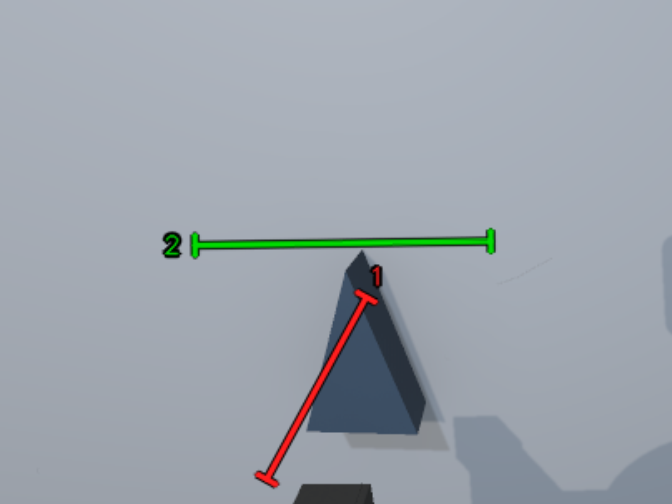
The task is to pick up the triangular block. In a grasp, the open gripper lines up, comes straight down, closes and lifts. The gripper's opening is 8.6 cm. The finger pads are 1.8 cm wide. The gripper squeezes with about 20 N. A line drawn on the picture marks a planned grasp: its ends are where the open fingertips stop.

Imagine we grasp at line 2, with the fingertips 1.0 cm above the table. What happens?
It's held firmly, and lifts cleanly.
